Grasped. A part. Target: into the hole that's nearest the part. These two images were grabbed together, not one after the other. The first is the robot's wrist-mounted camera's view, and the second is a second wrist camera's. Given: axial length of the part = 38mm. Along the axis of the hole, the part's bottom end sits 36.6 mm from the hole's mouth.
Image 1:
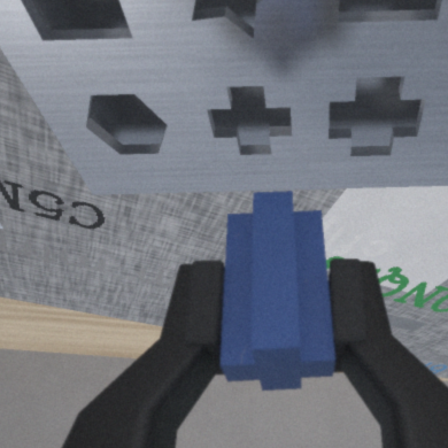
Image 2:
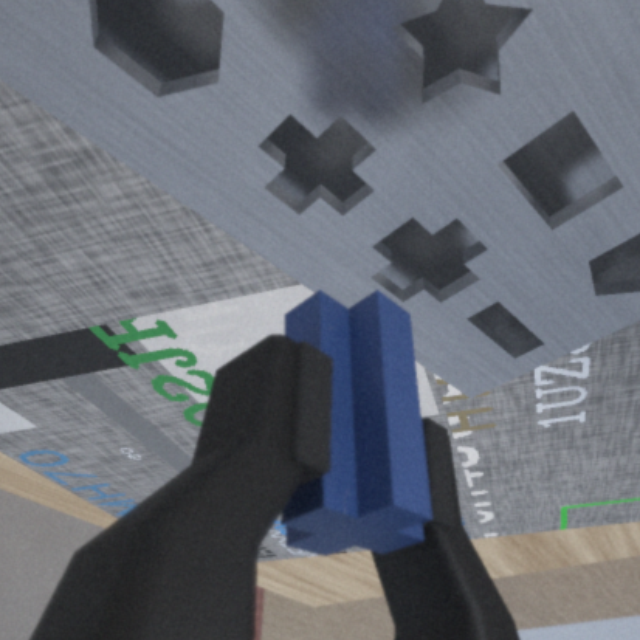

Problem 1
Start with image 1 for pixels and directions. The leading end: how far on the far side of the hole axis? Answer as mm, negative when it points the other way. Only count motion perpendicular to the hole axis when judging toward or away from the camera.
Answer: -1.7
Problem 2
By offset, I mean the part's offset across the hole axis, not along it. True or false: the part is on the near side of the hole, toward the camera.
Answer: True
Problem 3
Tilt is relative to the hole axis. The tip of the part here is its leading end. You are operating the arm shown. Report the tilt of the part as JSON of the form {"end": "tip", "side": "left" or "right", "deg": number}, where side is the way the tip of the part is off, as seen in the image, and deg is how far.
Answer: {"end": "tip", "side": "left", "deg": 2}
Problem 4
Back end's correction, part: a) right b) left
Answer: b
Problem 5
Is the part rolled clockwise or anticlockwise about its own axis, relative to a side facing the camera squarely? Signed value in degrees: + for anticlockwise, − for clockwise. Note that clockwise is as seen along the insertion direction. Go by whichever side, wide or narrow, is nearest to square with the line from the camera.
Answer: 3
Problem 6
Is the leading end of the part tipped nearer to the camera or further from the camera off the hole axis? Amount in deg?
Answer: further, 1 degree
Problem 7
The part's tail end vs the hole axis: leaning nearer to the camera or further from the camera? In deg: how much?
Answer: nearer, 1 degree
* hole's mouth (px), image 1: [250, 123]
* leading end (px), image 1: [275, 224]
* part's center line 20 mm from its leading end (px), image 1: [277, 295]
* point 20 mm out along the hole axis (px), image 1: [247, 175]
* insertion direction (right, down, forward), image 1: [-0.02, -0.88, 0.48]
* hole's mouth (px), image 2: [318, 169]
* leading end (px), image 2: [347, 331]
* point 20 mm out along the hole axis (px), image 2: [315, 241]
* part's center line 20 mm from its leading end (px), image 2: [351, 429]
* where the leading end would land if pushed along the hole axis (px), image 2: [348, 191]
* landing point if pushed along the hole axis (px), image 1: [278, 120]
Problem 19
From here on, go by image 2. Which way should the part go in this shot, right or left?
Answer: It should go left.
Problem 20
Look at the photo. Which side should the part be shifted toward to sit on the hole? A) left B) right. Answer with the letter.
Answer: A
